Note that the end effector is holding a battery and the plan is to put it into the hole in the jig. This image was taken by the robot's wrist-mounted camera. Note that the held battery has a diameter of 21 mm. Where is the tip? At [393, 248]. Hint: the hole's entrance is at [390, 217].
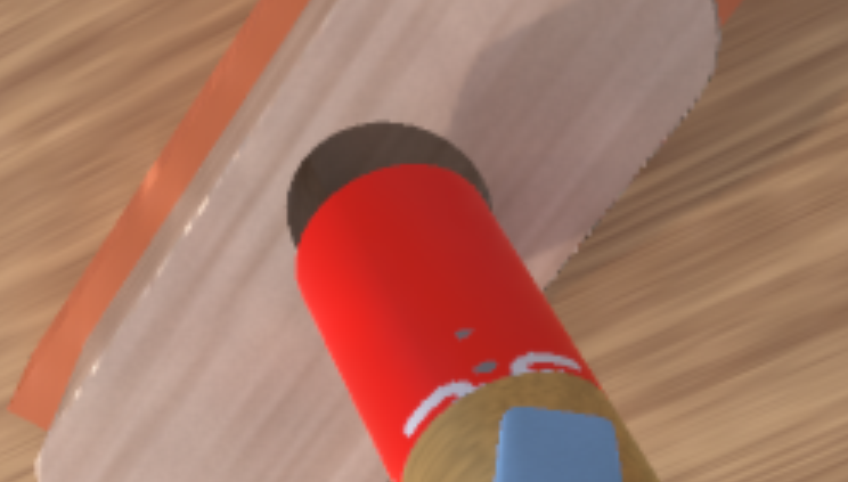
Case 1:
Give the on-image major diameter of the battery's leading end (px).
204 px
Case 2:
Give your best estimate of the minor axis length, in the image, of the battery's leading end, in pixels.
155 px
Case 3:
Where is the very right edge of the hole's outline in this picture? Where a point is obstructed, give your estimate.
[491, 235]
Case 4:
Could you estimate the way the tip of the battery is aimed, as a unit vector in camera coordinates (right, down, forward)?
[-0.38, -0.65, 0.66]
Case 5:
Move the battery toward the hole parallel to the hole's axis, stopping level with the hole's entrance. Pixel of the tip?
[396, 229]
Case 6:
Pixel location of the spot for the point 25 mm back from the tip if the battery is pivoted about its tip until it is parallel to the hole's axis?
[371, 380]
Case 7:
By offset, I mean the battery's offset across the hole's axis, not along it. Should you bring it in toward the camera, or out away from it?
In toward the camera
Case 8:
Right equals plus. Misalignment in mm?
0.9 mm
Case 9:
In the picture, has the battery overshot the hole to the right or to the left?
It has overshot to the right.
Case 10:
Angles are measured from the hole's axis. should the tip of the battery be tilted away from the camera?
yes
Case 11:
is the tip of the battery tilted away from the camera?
no
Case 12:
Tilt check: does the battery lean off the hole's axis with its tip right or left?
left
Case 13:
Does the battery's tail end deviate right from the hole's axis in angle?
yes
